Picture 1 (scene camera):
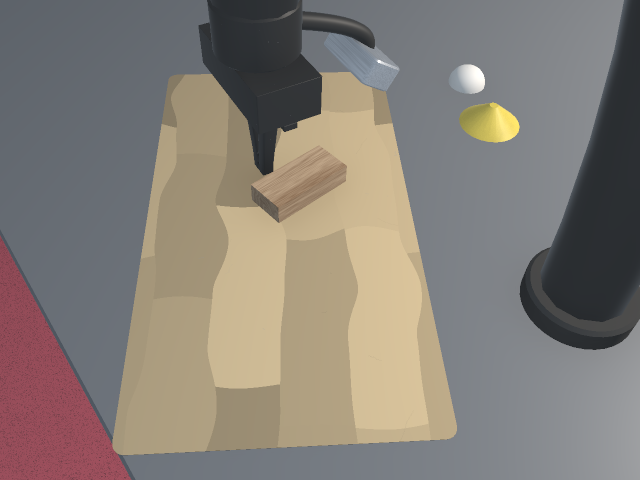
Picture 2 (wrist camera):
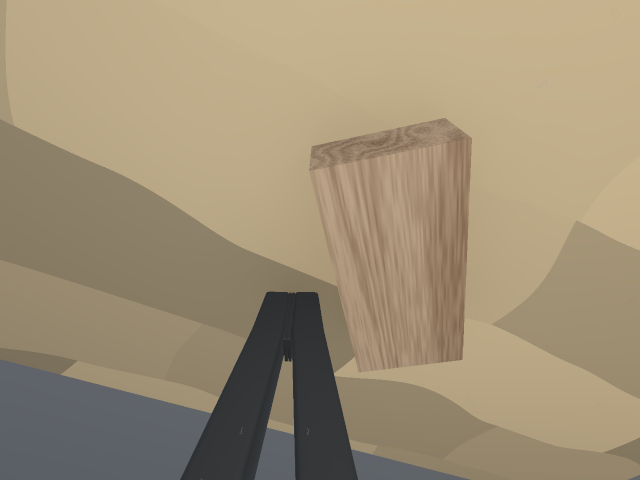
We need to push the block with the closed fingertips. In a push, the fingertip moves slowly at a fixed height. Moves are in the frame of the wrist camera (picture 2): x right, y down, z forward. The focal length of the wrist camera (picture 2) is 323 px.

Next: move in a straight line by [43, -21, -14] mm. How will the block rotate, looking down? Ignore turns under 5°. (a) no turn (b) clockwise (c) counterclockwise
a

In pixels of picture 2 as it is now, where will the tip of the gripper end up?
[424, 246]
